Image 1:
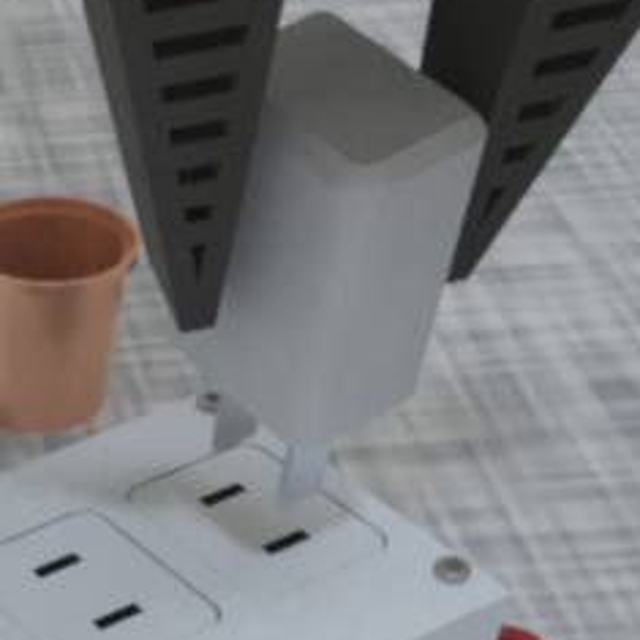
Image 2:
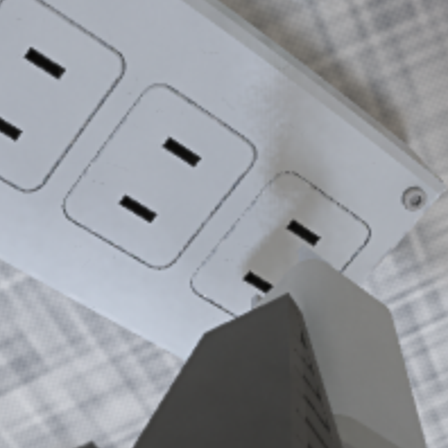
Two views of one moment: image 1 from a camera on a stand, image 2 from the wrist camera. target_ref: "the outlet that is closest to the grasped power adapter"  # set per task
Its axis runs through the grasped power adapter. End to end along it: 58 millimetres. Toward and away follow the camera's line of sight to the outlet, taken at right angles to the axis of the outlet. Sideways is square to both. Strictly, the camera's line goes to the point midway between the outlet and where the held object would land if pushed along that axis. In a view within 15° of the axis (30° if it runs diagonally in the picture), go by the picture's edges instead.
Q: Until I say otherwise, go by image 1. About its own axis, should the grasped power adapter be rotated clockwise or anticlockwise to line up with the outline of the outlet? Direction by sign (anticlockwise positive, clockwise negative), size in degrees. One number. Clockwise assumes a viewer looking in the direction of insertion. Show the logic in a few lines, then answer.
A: Across its tip, its midline runs from (229, 439) to (300, 502)
Matched to the outlet, that would run from (229, 439) to (300, 502)
So it's rolled about 0°
=> 0
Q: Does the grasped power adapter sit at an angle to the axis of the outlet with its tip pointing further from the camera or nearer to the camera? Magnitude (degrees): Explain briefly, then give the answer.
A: If it were straight, the grasped power adapter would be seen about 55° from end-on
It's seen about 45° from end-on
Its tail end leans 55 - 45 = 10° nearer to the camera, so its tip points further from the camera
=> further, 10°
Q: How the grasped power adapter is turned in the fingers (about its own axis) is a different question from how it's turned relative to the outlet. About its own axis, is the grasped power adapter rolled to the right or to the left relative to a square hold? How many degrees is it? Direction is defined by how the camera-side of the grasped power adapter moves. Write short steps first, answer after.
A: Across its tip, its midline runs from (229, 439) to (300, 502)
Square in the fingers, that would run from (247, 433) to (282, 509)
So it's rolled about 22° to the right
=> right, 22°
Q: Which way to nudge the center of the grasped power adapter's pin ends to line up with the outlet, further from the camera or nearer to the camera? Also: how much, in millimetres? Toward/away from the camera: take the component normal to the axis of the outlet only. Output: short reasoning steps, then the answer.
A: Image 1: tip at (264, 470), outlet at (254, 518)
Image 2: tip at (290, 280), outlet at (281, 258)
Let g be the gap along the axis, d the offset away from image 1's camera, and s the offset to the right in image 1
s ≈ 0.2 mm
In image 1 it looks 6.2 mm out along the axis: 0.81 g + 0.59 d = 6.2
In image 2 it looks -0.2 mm across the axis (right is positive): 0.95 d - 0.32 s = -0.2
Solving: g = 7.8 mm, d = -0.1 mm
=> further, 0.1 mm
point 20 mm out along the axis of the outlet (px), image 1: (278, 389)
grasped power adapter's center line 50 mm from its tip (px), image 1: (330, 146)
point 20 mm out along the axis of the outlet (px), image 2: (308, 315)
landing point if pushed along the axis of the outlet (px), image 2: (280, 259)
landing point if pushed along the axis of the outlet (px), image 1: (255, 519)
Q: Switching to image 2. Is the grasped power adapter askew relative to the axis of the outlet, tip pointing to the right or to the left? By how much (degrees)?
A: right, 10°
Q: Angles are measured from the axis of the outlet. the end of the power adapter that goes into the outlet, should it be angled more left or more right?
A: left
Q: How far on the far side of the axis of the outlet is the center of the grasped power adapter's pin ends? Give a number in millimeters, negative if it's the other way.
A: 0.1
